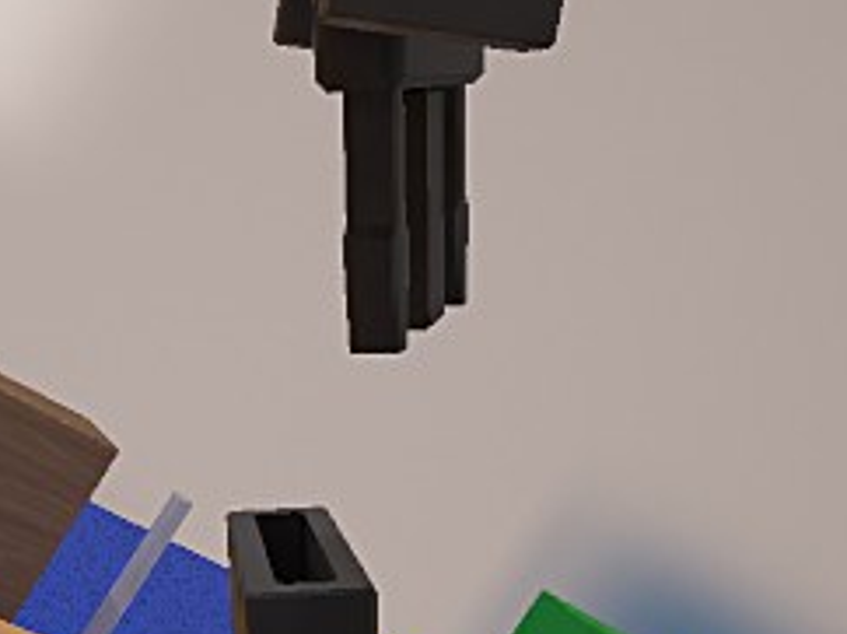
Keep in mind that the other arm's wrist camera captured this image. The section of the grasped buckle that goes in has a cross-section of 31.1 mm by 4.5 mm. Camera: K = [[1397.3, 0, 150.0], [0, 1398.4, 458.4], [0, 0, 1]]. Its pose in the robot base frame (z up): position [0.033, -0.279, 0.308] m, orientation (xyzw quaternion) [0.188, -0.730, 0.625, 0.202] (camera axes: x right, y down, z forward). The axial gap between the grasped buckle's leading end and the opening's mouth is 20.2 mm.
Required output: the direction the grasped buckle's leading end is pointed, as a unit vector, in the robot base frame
[-0.58, -0.10, -0.81]

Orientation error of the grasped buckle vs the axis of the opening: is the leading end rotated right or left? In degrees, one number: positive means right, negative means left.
0

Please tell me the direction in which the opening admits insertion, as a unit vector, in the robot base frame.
[-0.58, 0.00, -0.82]

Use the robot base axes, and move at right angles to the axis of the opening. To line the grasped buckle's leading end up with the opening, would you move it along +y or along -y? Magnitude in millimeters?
+y, 0.1 mm

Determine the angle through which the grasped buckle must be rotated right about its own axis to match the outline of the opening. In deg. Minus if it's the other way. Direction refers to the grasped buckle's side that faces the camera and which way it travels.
23

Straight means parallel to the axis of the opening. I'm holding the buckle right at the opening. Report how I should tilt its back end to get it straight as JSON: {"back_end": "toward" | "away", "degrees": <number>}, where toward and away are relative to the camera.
{"back_end": "away", "degrees": 6}

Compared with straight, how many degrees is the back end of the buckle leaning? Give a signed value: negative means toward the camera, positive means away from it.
-6°

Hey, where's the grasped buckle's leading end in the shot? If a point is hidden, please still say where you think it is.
(413, 325)

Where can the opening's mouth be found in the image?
(291, 544)

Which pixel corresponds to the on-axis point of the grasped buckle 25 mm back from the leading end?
(408, 46)

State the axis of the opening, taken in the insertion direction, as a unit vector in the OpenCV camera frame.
[0.05, 0.99, 0.15]

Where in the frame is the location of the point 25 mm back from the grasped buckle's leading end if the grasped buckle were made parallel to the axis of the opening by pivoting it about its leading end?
(405, 49)

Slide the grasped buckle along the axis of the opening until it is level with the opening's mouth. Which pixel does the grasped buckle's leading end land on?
(418, 537)
